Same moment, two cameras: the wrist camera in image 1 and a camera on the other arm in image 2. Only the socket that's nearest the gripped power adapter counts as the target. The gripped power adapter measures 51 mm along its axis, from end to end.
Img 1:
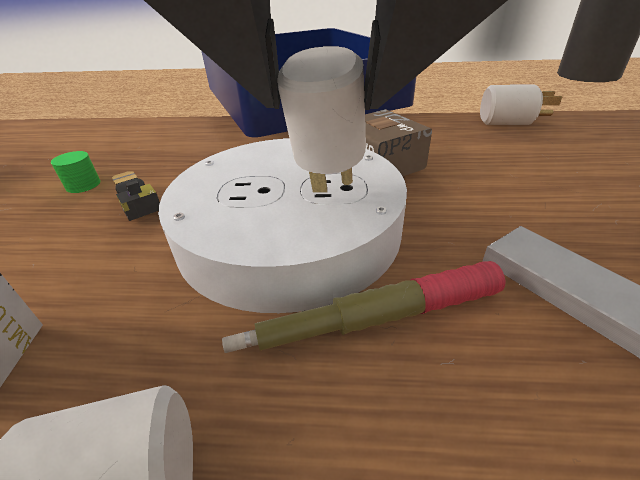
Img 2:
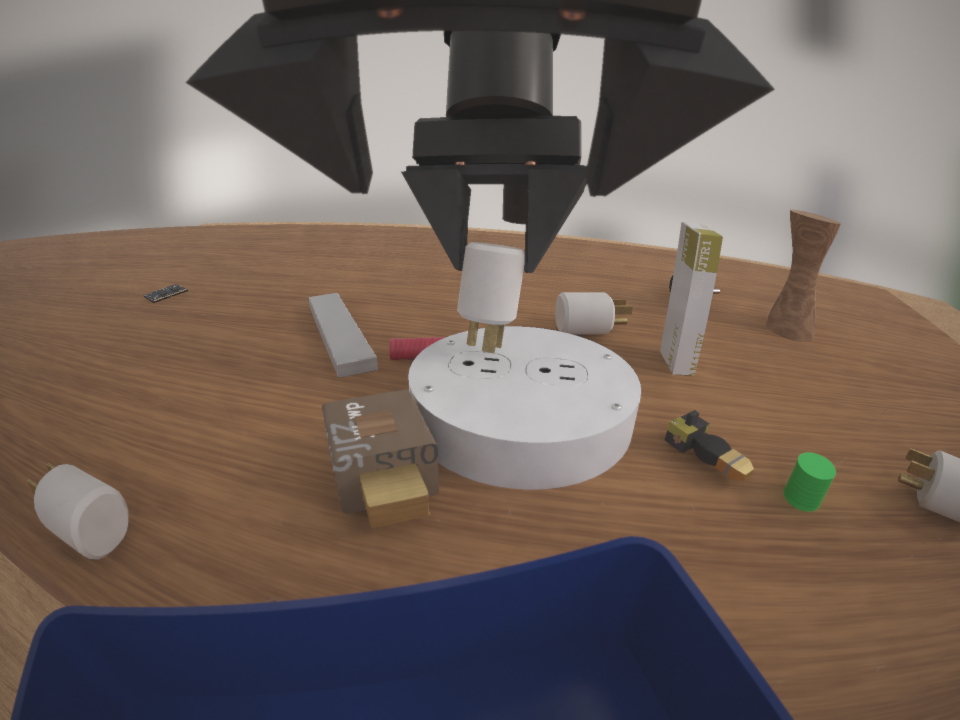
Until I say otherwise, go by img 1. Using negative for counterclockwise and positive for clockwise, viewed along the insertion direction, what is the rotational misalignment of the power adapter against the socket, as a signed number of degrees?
+9.8°
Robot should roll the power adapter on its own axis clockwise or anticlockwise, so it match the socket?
anticlockwise
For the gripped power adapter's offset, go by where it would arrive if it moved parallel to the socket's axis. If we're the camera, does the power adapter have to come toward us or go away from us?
away from us
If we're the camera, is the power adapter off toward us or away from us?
toward us
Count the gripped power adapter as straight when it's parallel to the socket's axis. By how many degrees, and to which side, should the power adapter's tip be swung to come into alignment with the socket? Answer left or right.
4.7 degrees, left
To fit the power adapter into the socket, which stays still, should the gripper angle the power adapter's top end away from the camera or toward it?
Angle the top end 11.9 degrees away from the camera.
